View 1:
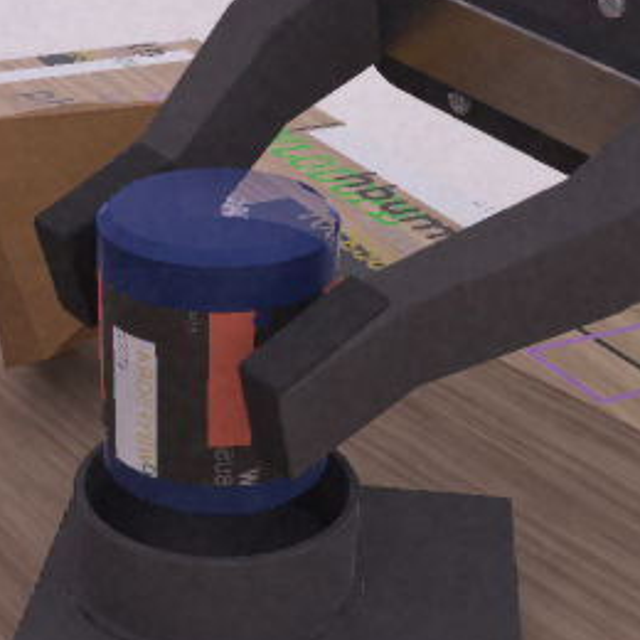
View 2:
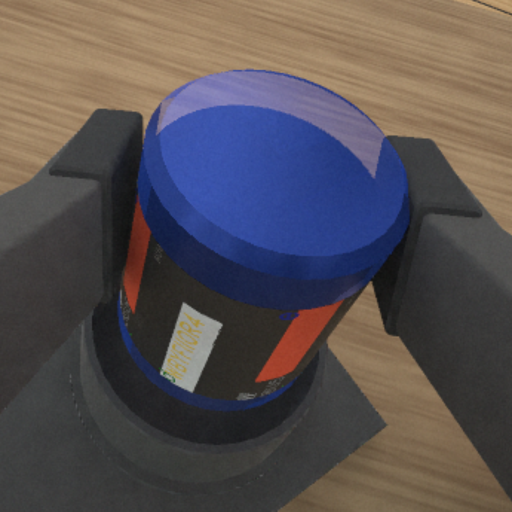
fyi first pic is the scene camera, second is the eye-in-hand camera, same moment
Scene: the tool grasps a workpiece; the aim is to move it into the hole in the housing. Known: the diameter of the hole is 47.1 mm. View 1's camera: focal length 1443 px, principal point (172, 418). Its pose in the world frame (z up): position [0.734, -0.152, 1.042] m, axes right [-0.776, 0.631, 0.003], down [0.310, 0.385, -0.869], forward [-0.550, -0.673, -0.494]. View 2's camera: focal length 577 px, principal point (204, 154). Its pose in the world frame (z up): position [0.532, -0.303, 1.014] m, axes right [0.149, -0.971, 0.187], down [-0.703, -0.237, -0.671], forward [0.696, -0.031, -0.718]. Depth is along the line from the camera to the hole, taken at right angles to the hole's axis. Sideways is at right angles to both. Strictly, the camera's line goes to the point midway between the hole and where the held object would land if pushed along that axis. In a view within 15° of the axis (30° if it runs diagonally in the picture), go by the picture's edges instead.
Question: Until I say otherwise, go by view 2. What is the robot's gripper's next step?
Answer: It's lined up and straight, so guide it straight in.
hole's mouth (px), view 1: (216, 480)
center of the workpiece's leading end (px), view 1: (214, 461)
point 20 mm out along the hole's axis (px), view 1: (218, 381)
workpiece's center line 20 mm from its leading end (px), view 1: (216, 360)
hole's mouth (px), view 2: (208, 321)
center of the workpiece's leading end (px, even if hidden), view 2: (215, 313)
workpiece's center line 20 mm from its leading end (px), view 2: (238, 258)
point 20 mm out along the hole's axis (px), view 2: (230, 269)
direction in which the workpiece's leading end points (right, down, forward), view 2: [-0.19, 0.68, 0.71]
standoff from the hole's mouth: 4 mm
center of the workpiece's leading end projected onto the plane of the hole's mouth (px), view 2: (212, 322)
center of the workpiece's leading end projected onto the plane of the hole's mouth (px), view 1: (214, 479)
